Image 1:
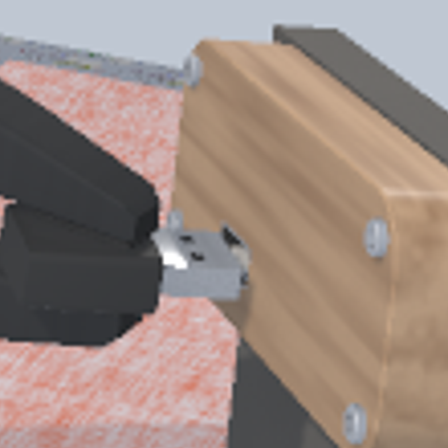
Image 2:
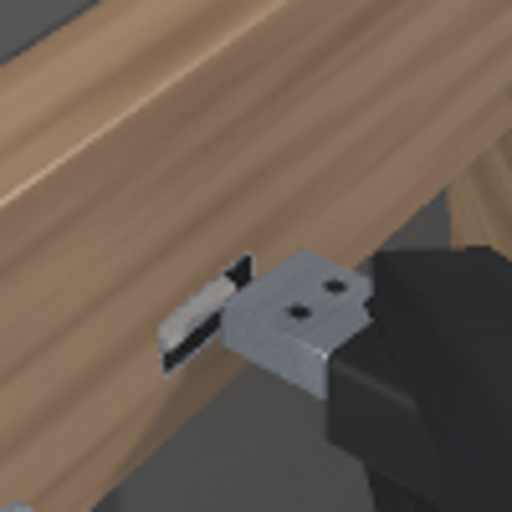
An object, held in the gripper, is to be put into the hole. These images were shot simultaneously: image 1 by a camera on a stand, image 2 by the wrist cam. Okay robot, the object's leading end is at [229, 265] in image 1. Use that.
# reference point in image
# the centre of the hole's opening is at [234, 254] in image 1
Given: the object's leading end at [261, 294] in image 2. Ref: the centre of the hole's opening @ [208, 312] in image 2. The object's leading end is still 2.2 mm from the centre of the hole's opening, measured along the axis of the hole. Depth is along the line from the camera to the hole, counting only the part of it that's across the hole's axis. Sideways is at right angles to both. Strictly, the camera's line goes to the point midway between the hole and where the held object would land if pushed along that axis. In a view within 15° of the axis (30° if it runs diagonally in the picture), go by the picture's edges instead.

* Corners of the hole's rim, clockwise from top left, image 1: [223, 222], [249, 250], [245, 287], [218, 258]
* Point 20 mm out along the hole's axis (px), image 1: [96, 247]
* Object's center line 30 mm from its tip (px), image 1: [19, 254]
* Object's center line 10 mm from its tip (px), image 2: [360, 344]
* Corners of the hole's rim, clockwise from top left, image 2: [159, 328], [249, 251], [253, 298], [164, 376]
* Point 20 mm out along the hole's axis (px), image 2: [412, 420]
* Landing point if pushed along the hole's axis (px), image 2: [241, 284]
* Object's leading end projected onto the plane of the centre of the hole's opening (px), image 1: [244, 266]
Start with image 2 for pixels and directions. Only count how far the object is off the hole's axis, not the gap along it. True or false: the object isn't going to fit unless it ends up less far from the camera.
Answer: True
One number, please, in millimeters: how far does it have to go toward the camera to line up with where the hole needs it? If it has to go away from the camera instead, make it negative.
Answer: +3.3 mm
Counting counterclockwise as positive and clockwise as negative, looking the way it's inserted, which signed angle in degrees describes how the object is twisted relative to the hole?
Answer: -8°
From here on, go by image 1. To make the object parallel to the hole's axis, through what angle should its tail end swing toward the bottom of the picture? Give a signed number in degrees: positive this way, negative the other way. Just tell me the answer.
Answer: 0
